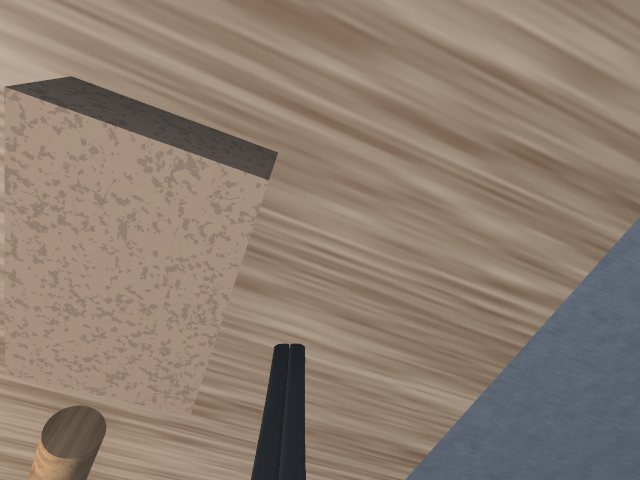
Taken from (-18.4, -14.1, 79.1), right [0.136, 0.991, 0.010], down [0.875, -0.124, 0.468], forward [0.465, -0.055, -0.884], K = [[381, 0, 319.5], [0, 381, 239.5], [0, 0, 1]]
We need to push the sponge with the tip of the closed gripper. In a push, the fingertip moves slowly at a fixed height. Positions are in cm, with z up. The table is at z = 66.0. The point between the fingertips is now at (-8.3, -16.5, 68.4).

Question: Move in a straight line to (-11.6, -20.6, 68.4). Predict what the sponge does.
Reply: It slides along with almost no turn.
